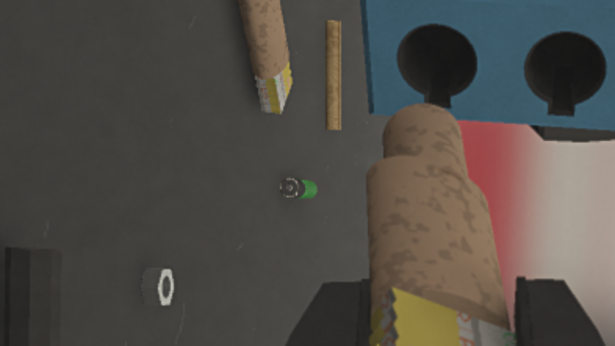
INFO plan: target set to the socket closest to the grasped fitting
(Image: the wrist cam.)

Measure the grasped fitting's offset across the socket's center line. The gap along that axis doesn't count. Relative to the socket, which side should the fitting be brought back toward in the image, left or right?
Left
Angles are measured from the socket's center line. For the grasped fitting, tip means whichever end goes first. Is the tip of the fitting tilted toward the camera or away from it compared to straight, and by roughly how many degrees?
Away from the camera, 4°
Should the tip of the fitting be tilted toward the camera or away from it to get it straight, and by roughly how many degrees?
Toward the camera, 4°
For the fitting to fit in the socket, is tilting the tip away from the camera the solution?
No
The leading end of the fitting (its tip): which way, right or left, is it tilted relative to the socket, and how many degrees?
Left, 11°
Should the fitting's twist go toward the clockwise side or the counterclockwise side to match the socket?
counterclockwise
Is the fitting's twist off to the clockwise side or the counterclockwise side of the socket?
clockwise
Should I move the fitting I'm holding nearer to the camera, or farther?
I should move it nearer.
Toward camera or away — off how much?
3.1 mm away from the camera.
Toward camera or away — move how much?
3.1 mm toward the camera.
